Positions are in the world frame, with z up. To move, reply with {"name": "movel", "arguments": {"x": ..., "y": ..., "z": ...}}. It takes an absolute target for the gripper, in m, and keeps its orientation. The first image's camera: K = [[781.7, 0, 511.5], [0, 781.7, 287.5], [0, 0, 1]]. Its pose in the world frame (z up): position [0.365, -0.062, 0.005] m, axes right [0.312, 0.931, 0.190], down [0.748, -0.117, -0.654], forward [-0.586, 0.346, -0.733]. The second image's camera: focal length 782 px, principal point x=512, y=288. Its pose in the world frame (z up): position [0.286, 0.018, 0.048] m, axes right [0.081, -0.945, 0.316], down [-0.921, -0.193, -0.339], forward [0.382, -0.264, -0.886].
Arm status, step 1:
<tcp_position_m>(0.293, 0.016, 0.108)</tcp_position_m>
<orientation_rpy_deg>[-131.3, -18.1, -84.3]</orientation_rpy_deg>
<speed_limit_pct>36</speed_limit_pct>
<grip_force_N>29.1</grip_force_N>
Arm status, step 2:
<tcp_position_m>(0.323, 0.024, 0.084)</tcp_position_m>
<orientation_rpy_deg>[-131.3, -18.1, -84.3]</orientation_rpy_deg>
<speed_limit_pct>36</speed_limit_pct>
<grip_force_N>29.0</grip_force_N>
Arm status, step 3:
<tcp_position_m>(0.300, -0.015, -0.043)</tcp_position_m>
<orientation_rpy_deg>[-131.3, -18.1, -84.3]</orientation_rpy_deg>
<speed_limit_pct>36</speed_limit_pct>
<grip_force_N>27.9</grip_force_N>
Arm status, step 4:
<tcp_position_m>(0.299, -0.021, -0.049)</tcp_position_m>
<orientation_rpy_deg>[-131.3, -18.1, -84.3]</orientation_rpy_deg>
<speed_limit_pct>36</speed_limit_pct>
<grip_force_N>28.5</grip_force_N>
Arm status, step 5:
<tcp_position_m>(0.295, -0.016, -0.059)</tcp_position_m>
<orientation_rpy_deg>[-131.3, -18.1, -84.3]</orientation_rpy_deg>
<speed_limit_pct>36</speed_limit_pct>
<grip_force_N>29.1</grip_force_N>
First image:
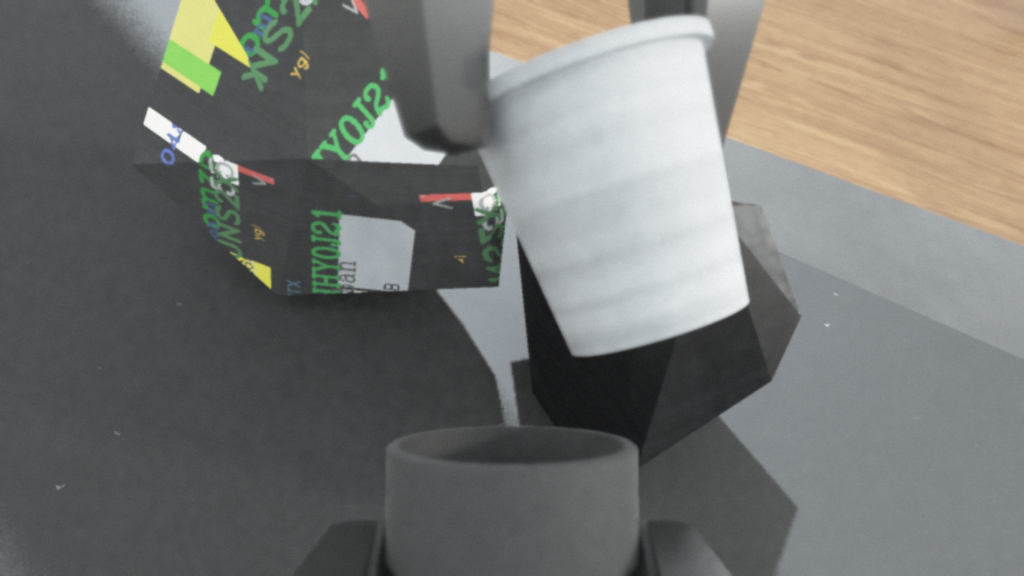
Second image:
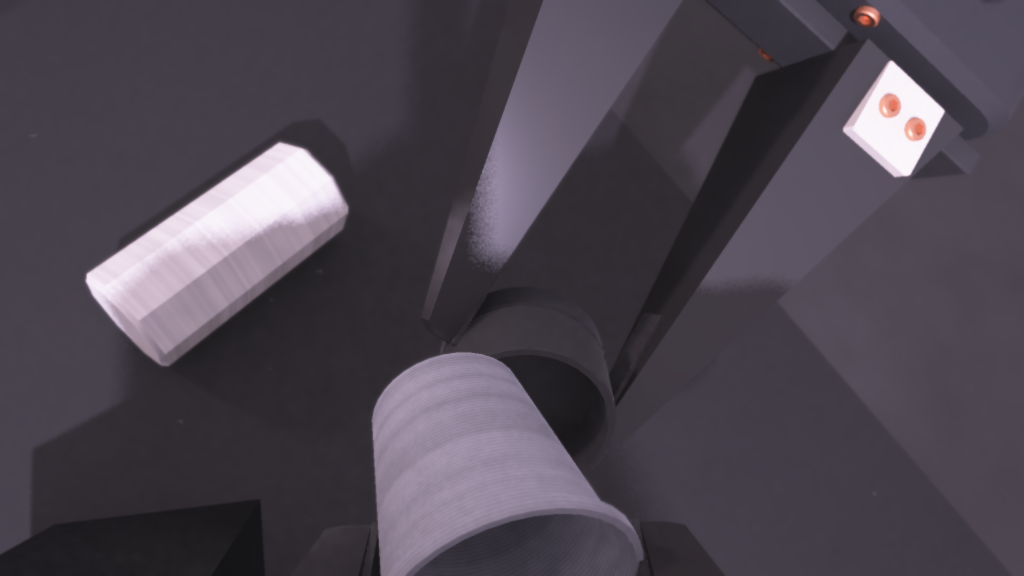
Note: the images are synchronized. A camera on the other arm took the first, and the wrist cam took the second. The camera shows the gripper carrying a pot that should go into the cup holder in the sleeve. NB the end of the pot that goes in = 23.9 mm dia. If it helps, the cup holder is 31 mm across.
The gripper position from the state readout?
(0.295, -0.016, -0.059)
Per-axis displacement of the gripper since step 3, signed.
(-0.005, -0.001, -0.016)
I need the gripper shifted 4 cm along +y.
{"name": "movel", "arguments": {"x": 0.295, "y": 0.024, "z": -0.059}}
